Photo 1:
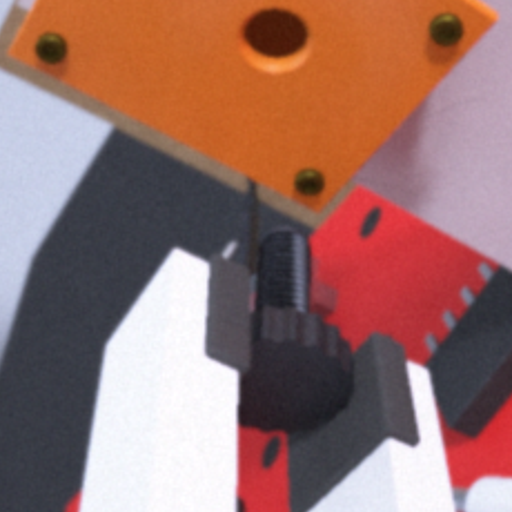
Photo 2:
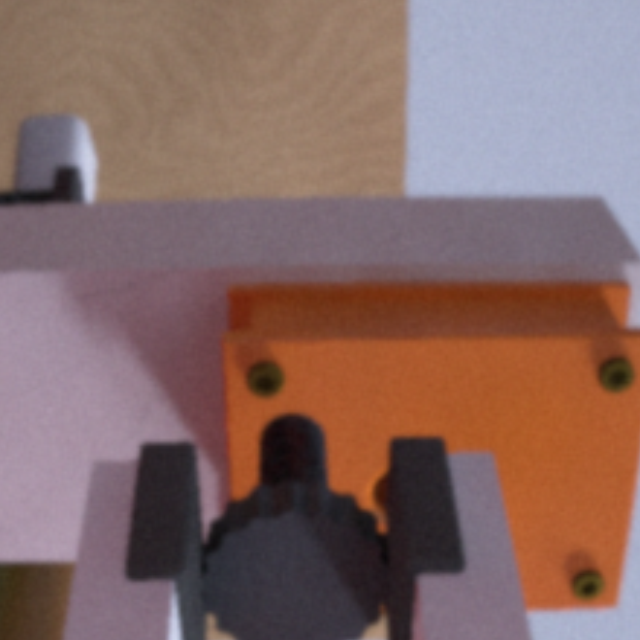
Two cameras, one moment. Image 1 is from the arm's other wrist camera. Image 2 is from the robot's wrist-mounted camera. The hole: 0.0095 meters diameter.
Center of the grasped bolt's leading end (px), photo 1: (285, 245)
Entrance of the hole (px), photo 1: (275, 40)
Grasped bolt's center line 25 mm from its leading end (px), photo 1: (278, 375)
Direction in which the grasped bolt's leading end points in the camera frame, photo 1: [0.04, -0.68, 0.73]
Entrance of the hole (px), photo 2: (406, 496)
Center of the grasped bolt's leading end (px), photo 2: (292, 439)
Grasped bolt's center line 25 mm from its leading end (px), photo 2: (295, 575)
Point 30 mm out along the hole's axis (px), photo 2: (425, 638)
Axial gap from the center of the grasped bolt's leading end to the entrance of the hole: 16.9 mm
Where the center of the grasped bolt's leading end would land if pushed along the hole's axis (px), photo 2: (292, 371)
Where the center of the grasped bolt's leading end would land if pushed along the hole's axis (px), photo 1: (289, 173)
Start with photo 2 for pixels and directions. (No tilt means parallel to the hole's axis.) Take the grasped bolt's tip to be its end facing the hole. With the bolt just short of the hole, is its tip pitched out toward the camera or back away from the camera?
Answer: Out toward the camera
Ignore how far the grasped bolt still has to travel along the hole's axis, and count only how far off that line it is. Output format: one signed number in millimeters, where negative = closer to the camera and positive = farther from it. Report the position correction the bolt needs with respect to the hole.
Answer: 20.7
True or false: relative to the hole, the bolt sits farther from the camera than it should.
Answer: False
